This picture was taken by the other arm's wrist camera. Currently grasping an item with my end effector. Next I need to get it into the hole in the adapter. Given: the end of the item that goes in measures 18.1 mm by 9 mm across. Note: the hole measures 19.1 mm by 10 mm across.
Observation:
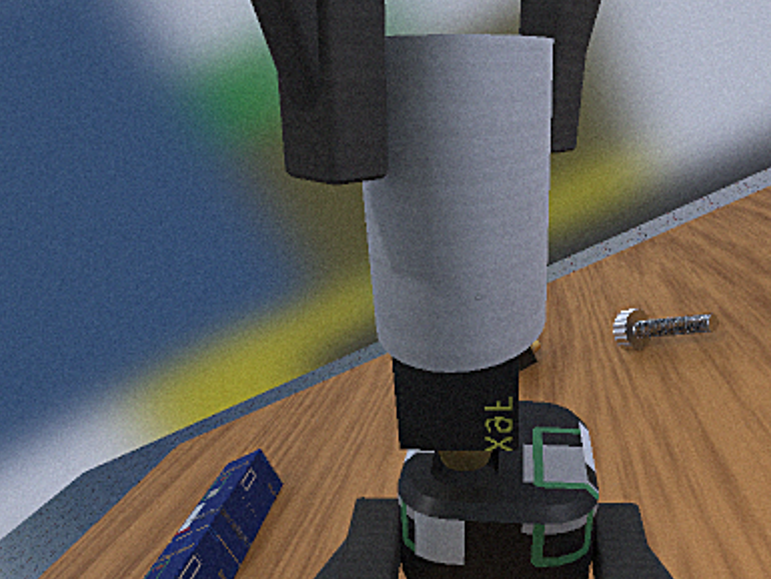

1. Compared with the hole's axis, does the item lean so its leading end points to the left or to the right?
Right

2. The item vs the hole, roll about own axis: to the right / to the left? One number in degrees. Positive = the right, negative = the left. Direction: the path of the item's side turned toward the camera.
+1

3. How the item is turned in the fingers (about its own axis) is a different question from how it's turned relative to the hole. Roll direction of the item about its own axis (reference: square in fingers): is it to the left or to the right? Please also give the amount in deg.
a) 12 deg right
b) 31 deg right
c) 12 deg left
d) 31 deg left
b

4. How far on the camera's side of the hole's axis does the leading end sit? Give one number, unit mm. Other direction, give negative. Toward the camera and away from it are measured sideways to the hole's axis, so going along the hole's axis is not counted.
0
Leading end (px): (467, 446)
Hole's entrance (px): (466, 452)
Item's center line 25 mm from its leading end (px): (462, 288)
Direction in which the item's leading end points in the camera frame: [0.01, 0.89, 0.46]
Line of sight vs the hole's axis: 59 deg
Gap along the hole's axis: 1 mm
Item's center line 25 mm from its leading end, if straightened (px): (469, 288)
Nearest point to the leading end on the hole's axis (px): (466, 445)
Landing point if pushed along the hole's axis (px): (467, 454)
